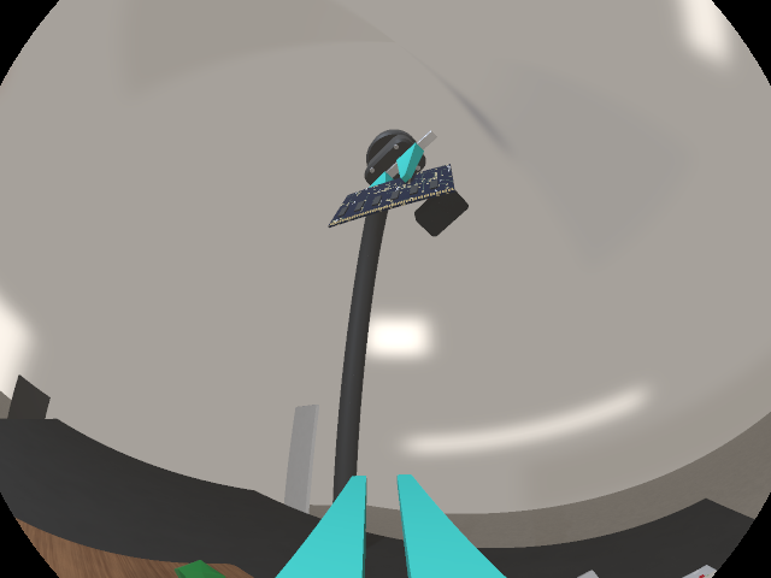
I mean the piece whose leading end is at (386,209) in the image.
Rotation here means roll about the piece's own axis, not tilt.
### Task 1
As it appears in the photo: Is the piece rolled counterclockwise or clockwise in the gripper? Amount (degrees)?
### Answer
clockwise, 24.2°
